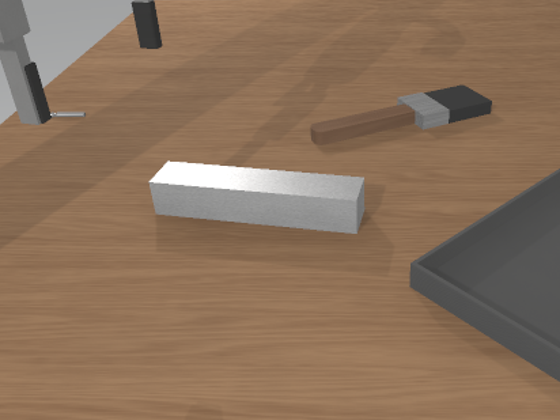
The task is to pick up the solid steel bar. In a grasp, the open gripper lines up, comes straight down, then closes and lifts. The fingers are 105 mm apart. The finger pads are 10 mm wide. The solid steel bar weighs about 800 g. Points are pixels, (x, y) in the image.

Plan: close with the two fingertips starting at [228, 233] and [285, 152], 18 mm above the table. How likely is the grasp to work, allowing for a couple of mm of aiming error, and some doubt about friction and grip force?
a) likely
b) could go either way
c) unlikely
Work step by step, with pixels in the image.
Way in: clear.
The fingers overlap it by 8 mm from their tips.
Width at the pads: 29 mm
Once gripped, the pads press on it head-on.
Weight: about 800 g
Center of mass: [258, 196], 1 mm horizontally from the middle of where it's gripped
The pads can hold that.
Answer: a
